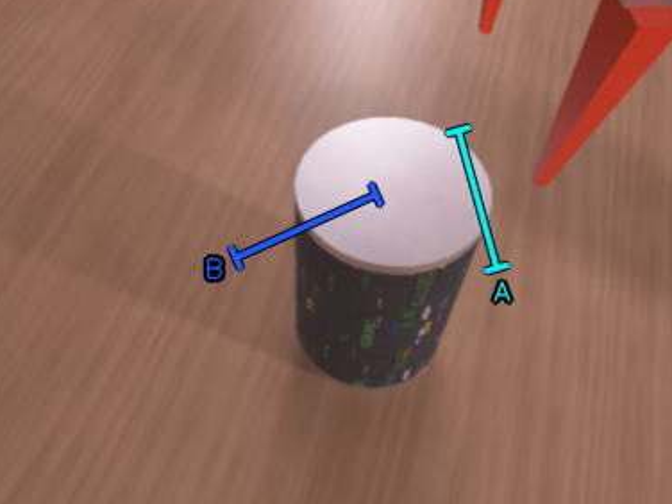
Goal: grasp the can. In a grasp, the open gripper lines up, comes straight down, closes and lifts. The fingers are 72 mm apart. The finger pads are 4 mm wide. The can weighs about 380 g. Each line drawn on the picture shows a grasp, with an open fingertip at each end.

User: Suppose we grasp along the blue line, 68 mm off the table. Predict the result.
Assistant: A finger hits the can on the way in.
